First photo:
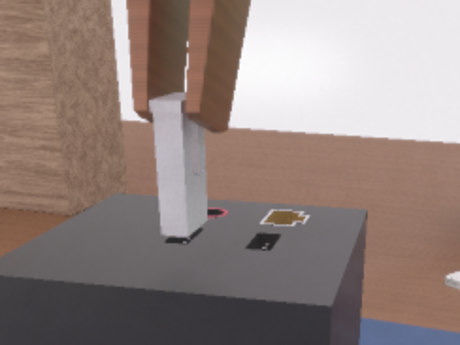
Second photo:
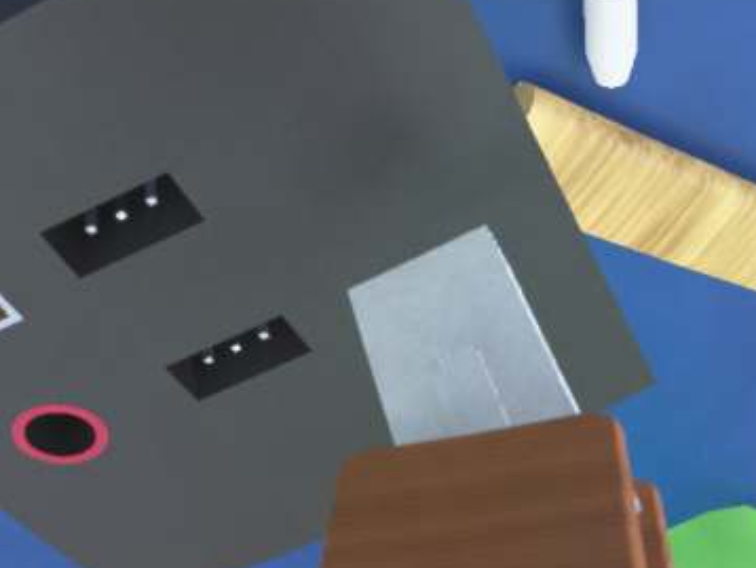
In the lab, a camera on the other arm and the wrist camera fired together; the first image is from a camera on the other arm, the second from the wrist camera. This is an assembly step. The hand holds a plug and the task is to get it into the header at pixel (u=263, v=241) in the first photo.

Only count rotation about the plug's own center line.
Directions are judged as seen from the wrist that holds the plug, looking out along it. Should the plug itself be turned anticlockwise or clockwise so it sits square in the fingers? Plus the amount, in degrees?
0°
